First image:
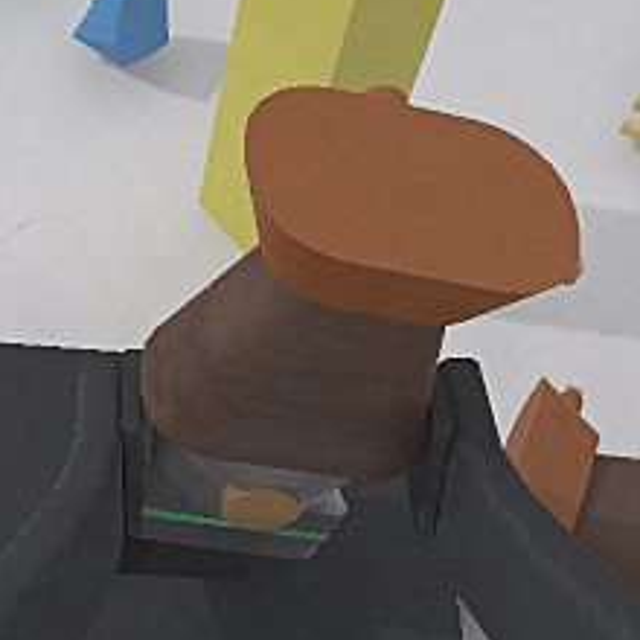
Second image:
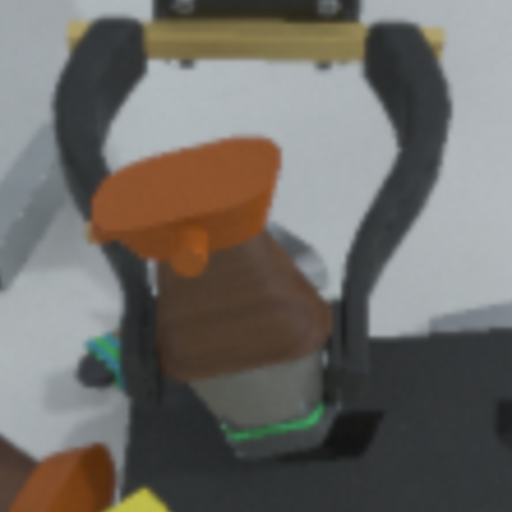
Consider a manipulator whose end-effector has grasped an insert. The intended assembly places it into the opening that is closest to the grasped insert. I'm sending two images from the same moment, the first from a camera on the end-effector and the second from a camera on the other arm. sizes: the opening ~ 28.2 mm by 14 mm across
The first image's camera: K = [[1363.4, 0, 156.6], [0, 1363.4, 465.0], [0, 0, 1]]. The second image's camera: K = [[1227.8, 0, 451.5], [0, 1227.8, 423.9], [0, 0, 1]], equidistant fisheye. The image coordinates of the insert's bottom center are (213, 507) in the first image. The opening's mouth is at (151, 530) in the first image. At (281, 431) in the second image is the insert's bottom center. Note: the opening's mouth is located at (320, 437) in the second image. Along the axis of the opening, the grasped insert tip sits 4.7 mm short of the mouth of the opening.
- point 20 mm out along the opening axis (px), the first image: (168, 455)
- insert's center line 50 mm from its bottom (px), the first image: (352, 286)
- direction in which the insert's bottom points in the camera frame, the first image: [-0.27, 0.50, 0.82]
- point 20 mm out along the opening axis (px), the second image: (311, 370)
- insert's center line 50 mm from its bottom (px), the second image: (211, 250)
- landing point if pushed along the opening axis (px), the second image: (283, 446)
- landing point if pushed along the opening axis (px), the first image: (208, 523)
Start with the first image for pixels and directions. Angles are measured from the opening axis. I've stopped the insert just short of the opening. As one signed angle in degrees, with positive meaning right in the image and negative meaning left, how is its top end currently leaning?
8.7°
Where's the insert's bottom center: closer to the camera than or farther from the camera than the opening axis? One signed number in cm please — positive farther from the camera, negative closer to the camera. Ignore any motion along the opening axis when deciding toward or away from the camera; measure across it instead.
0.35
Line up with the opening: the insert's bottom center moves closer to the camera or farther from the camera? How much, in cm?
closer, 0.35 cm
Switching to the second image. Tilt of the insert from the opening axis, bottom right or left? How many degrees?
right, 8.9°
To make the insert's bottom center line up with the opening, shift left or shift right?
right
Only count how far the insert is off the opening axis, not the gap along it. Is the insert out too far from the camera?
No
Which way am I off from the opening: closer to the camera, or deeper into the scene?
Closer to the camera.
